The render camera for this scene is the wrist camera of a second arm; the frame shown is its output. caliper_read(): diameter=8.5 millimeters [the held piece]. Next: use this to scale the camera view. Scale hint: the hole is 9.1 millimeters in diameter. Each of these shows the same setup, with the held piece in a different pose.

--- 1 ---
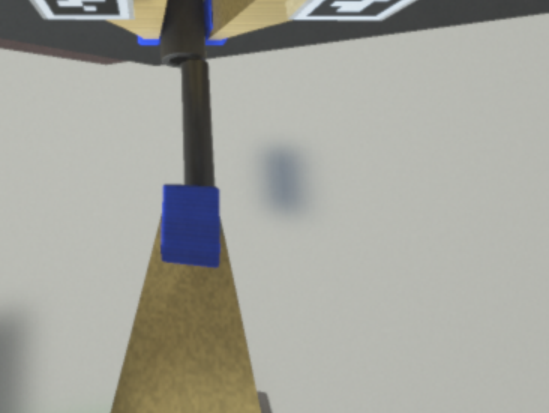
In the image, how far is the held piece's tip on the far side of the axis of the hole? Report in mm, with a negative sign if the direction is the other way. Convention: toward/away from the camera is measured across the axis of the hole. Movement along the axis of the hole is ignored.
-3.8
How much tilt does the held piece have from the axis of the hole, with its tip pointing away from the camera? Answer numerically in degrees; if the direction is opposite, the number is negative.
0
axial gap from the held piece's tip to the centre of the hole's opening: 1.5 mm

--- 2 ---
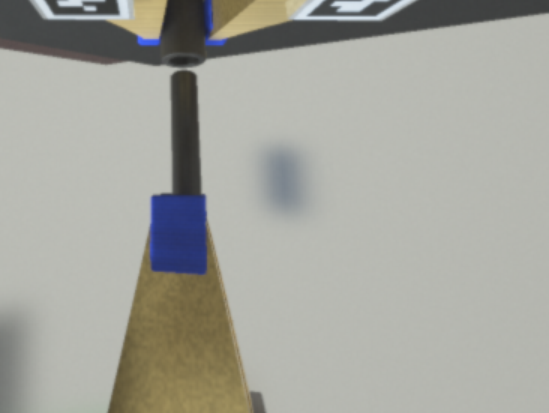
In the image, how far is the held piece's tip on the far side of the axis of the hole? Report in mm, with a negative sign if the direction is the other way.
-0.1
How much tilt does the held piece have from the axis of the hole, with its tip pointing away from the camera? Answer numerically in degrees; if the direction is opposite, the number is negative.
0
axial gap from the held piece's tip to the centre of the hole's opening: 4.0 mm

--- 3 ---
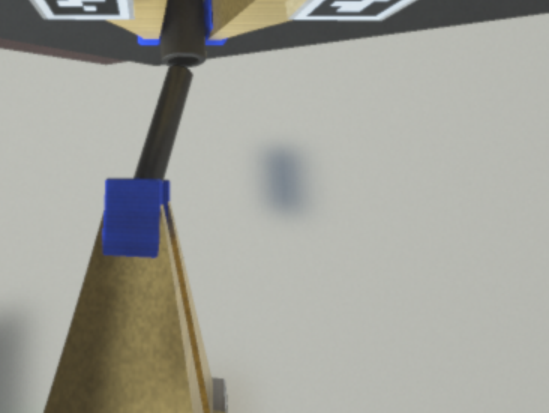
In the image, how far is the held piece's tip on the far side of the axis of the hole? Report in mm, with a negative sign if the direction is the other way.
1.6
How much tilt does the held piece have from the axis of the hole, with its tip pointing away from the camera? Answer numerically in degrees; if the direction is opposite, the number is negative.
8
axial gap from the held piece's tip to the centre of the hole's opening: 2.3 mm

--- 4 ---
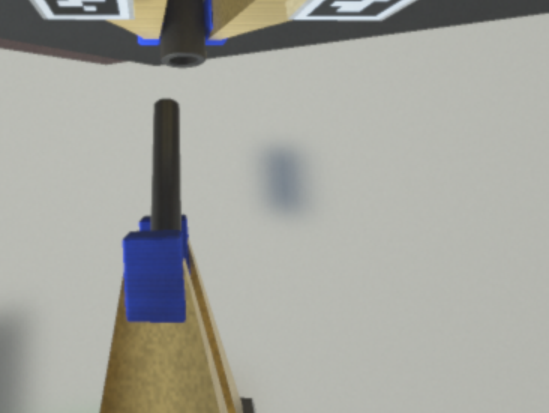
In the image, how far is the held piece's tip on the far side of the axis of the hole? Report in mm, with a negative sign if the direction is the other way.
5.9
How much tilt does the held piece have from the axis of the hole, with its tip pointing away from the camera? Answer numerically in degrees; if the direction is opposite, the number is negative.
11
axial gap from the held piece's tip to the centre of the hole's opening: 12.1 mm

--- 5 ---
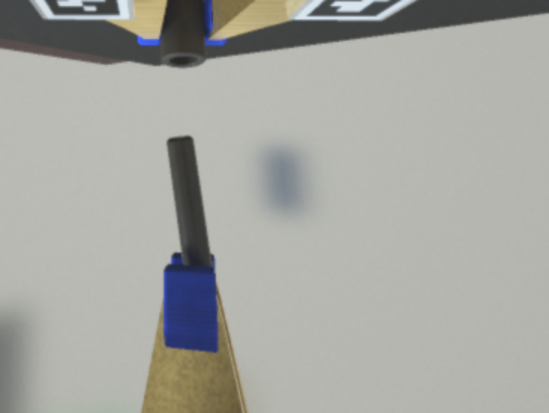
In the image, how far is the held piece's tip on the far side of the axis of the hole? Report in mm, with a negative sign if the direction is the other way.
3.2
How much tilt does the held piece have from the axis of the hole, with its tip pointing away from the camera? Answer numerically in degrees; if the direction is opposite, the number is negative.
-11
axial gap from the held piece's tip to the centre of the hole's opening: 23.6 mm

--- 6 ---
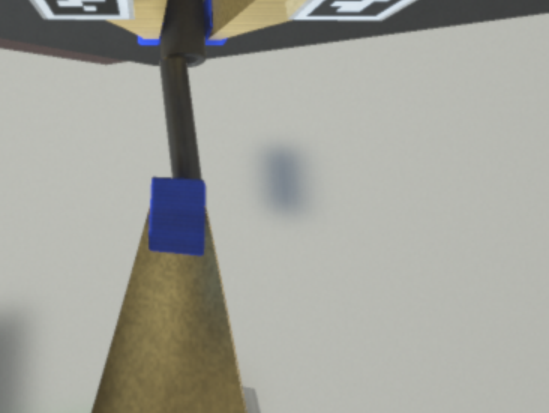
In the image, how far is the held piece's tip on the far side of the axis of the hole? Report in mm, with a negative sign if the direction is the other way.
-5.4
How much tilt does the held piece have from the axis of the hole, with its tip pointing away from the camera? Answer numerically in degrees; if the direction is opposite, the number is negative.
-7
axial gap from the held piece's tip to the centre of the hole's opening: 0.7 mm

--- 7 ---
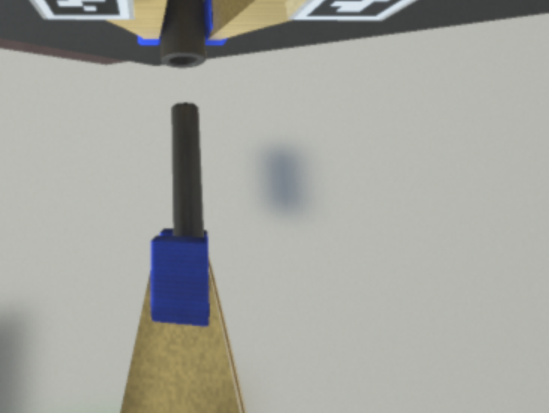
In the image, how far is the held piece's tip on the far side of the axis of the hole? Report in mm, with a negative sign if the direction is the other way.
0.0
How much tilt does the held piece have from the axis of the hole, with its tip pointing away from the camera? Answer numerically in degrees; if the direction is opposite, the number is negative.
0
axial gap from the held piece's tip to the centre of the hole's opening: 14.3 mm
